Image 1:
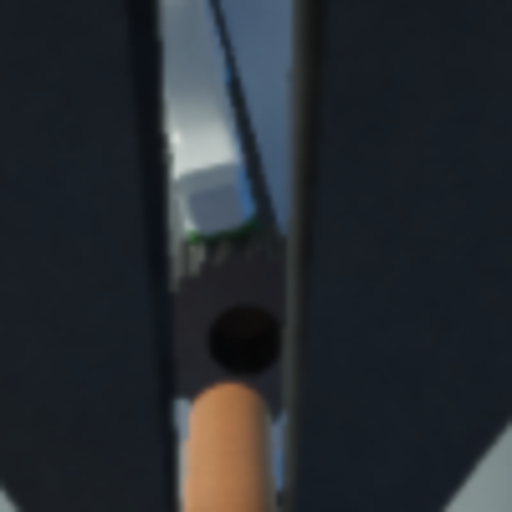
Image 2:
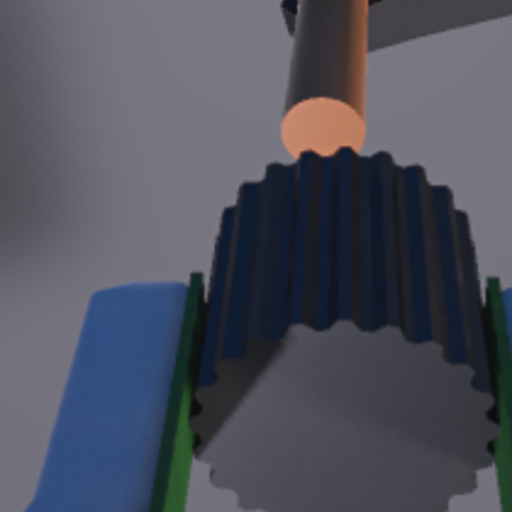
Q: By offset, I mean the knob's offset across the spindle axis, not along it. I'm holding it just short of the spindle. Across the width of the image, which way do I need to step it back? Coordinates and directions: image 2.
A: To the left.
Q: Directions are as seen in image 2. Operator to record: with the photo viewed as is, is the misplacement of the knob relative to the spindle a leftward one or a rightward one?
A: Rightward
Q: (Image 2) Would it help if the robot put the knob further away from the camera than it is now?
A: Yes
